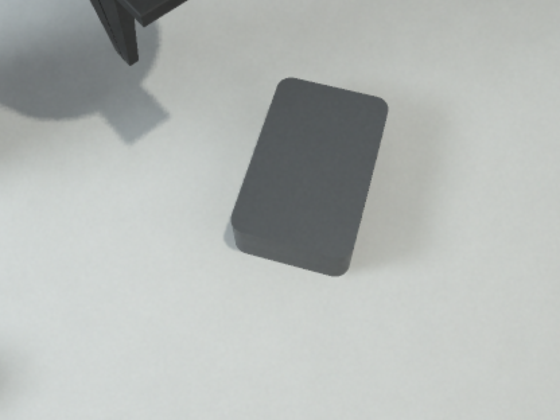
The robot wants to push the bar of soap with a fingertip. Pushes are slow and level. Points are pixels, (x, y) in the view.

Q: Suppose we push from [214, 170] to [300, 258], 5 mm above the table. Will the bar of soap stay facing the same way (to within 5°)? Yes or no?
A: No
